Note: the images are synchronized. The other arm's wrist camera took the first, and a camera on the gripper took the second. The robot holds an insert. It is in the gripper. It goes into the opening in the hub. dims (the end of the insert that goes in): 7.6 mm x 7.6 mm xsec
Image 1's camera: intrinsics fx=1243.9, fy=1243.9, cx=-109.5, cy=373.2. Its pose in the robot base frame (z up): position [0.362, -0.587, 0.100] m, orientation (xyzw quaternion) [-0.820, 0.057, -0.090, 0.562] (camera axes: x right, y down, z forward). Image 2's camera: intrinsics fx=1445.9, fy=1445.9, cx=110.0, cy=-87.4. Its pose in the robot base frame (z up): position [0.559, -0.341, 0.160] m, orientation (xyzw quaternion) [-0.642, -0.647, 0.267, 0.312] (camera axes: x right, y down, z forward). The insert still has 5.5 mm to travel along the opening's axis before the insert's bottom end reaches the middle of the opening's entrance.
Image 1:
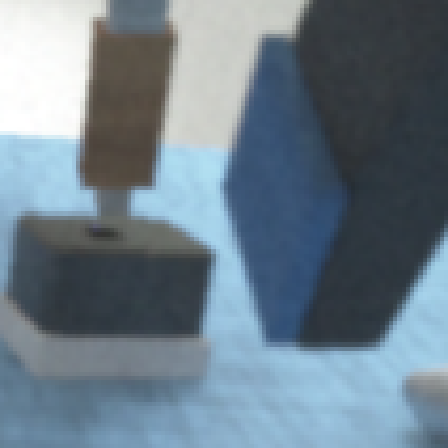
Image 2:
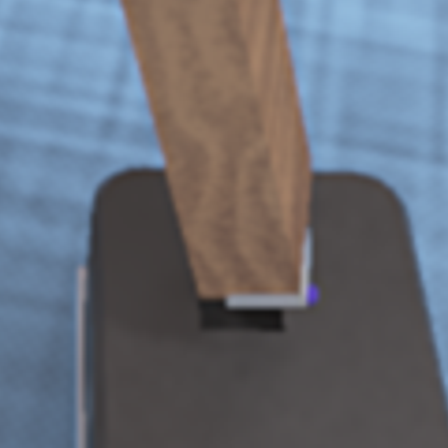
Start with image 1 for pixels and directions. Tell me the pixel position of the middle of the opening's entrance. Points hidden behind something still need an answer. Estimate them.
(104, 233)

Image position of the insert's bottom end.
(111, 208)

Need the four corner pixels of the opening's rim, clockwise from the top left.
(81, 228), (115, 229), (128, 239), (93, 237)

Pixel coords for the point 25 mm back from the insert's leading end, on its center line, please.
(123, 111)

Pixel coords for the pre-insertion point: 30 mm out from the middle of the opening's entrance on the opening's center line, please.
(123, 105)

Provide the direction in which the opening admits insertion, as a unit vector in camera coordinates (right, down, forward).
[-0.08, 0.93, 0.35]

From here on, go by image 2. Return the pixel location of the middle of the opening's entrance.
(239, 294)

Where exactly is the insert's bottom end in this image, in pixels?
(270, 277)

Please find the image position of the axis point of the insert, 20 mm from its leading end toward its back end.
(237, 133)

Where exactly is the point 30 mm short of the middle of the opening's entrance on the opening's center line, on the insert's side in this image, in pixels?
(279, 103)

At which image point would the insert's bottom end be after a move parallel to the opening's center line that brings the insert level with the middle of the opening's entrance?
(263, 308)

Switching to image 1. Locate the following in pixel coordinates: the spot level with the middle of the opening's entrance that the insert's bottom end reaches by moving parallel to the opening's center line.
(107, 231)

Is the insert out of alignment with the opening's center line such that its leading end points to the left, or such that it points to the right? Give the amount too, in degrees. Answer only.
1° right

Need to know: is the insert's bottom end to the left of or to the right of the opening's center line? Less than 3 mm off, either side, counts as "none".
none

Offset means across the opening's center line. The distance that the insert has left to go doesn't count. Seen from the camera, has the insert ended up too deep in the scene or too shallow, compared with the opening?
Too deep

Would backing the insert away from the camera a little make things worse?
Yes

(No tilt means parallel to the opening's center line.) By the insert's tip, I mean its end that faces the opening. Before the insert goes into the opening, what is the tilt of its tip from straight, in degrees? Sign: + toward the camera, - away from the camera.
-18°

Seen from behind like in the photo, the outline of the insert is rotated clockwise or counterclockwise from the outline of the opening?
clockwise

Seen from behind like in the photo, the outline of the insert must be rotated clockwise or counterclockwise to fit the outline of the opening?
counterclockwise
